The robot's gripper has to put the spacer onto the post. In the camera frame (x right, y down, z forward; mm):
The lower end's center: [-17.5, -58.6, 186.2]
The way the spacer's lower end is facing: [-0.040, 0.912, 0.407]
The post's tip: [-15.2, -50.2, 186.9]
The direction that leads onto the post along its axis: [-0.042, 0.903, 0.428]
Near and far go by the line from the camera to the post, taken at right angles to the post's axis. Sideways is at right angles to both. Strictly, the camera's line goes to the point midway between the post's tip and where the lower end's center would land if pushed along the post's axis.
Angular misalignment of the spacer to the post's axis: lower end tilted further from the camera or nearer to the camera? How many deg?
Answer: 1° nearer

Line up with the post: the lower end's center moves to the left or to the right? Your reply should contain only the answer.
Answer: right

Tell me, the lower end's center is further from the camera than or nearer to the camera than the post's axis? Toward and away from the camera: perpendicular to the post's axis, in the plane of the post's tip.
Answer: further
